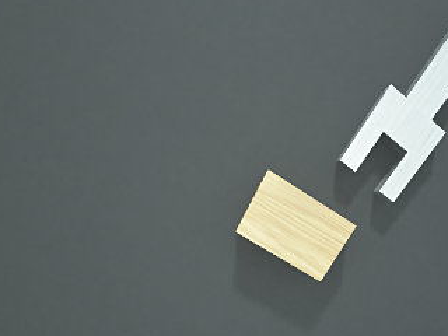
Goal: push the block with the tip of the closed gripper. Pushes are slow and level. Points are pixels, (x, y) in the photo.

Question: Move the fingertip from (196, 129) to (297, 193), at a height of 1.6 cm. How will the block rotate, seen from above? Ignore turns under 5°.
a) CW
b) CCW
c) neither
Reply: a
